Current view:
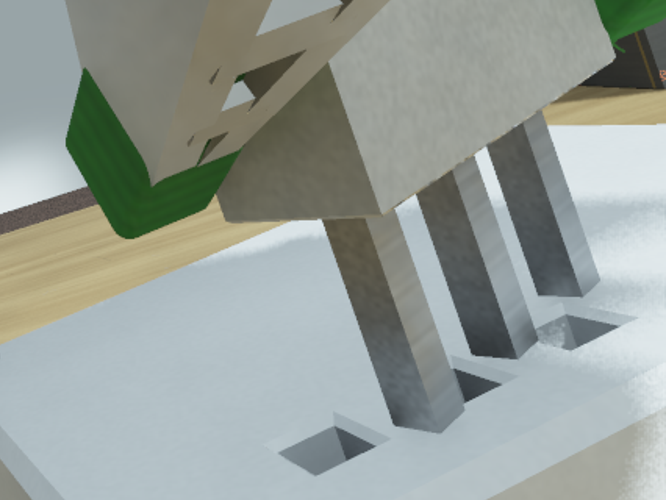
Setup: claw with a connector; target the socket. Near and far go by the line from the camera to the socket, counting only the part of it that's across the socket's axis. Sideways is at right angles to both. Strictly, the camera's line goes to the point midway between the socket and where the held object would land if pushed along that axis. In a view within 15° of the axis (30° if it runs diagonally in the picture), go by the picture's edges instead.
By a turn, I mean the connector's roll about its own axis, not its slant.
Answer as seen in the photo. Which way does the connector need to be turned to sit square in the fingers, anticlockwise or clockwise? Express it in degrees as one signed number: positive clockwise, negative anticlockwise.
+20
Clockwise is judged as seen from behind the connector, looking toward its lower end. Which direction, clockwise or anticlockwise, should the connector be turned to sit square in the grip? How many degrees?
clockwise, 20°
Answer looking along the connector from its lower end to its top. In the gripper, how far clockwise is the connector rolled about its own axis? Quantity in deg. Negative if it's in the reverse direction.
+20
